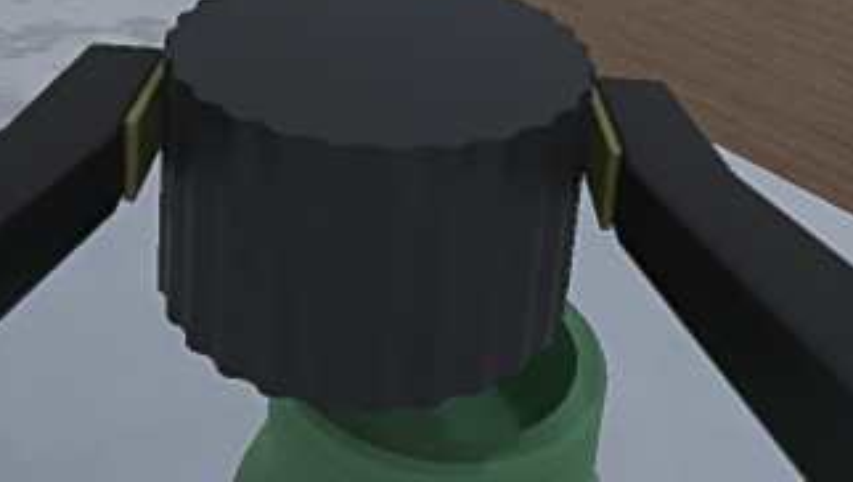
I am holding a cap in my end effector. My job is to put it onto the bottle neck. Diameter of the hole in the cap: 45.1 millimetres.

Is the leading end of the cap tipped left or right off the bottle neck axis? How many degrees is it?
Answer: Right, 0.9°

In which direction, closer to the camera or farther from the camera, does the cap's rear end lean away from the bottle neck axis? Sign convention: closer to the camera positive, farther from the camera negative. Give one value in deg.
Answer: 2.1

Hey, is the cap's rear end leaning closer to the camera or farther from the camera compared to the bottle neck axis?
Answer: Closer

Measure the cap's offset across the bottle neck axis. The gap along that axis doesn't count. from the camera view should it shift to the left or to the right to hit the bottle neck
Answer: to the right

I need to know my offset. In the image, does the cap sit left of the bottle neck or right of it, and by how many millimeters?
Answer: Left of it, 10.7 mm

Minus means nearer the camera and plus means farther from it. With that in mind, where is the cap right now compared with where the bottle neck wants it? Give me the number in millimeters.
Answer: -3.9 mm

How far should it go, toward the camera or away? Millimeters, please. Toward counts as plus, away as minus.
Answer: -3.9 mm

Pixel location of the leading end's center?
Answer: [366, 258]

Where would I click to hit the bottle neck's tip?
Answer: [441, 337]

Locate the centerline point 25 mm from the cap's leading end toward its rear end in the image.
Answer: [380, 74]

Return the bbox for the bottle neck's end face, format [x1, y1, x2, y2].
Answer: [280, 244, 601, 463]

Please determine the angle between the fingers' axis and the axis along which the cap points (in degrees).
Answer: 90.0°

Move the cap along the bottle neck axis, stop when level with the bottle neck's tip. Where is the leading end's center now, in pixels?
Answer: [357, 348]

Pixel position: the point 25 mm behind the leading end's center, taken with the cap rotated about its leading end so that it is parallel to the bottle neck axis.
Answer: [384, 72]

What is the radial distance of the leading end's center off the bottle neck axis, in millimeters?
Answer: 11.4 mm
